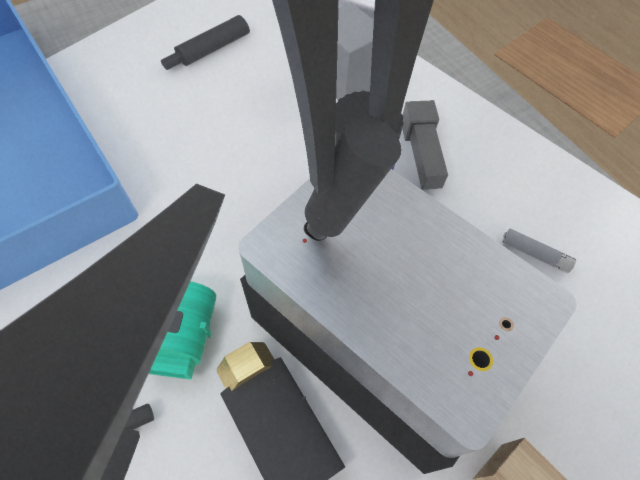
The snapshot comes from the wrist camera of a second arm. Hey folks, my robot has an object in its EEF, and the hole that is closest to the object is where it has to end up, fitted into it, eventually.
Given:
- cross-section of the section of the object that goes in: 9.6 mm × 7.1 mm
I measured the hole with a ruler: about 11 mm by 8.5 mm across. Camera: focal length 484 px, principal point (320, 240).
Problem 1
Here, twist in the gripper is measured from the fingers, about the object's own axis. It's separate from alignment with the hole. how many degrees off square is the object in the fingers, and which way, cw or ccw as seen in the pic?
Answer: 21° ccw

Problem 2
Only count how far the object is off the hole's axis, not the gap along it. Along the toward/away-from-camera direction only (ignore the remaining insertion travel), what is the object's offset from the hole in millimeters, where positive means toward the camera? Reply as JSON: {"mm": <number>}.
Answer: {"mm": 3}

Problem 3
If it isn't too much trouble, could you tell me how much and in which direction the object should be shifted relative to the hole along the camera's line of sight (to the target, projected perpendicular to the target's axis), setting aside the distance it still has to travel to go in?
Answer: 3 mm away from the camera

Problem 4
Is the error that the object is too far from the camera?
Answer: No

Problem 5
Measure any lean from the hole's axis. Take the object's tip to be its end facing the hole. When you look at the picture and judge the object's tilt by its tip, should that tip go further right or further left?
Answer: The tip should go further right.

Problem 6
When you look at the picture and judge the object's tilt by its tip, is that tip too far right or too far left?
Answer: The tip is too far left.

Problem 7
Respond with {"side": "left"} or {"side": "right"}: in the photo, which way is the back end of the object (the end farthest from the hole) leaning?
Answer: {"side": "right"}

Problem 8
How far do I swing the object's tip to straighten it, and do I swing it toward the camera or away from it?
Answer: 9°, toward the camera

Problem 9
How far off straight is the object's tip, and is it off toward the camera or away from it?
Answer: 9°, away from the camera
